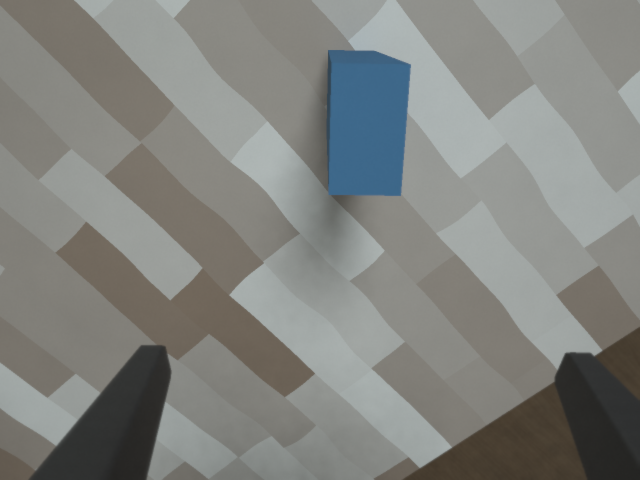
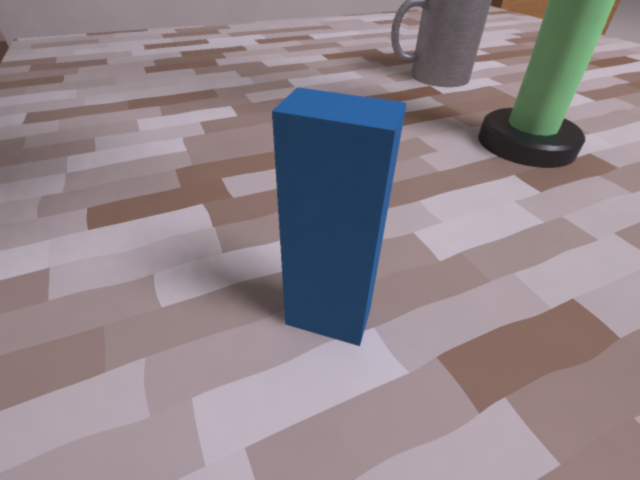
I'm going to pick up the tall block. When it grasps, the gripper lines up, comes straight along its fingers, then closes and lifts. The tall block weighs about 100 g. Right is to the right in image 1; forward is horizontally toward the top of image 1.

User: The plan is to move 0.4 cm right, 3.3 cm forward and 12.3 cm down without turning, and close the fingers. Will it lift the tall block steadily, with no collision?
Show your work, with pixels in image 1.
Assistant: Open fingertips: [252, 116] and [457, 120]
Their height above the table: 6.6 cm
Way in: clear.
The fingers overlap it by 5.4 cm from their tips.
Width at the pads: 2.3 cm
Once gripped, the pads press on it head-on.
Weight: about 100 g
Center of mass: [356, 107]
The pads can hold that.
Answer: Yes
